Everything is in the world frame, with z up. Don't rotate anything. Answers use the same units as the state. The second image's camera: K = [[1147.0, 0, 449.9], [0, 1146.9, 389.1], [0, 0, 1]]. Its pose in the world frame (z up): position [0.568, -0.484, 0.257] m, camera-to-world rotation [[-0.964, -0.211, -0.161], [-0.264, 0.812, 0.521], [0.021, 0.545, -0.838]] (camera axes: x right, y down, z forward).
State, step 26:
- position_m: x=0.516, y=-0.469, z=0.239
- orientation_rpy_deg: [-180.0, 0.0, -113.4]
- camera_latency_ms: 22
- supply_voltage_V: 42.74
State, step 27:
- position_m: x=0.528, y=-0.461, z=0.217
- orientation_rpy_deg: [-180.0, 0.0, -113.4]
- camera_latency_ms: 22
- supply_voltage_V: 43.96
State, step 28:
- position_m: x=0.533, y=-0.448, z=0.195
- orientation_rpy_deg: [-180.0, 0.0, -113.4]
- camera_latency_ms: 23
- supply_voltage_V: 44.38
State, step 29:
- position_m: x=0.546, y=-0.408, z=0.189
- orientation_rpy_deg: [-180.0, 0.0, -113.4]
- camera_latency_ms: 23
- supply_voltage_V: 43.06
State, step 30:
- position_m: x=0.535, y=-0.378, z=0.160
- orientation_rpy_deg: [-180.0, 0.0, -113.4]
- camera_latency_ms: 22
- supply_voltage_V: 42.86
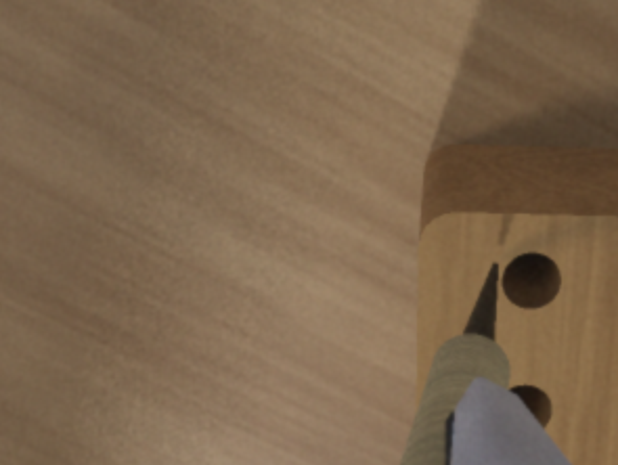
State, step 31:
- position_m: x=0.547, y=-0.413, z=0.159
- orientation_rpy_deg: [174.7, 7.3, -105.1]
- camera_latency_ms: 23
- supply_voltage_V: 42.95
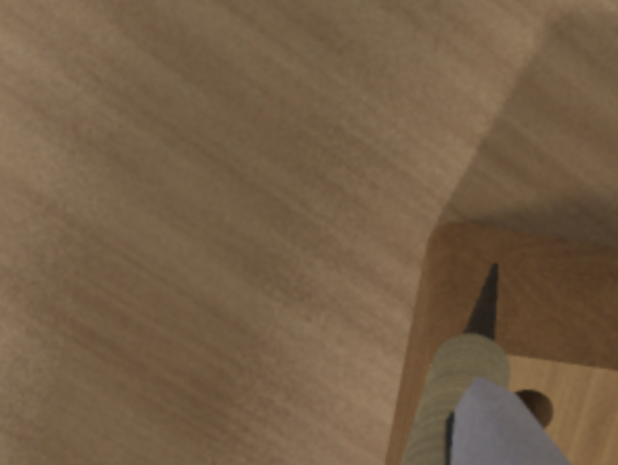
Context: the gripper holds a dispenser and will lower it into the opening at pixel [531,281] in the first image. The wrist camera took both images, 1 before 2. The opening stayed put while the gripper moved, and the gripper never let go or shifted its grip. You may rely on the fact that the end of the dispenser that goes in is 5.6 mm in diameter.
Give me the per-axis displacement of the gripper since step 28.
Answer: x=0.014, y=0.035, z=-0.036

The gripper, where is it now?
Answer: x=0.547, y=-0.413, z=0.159
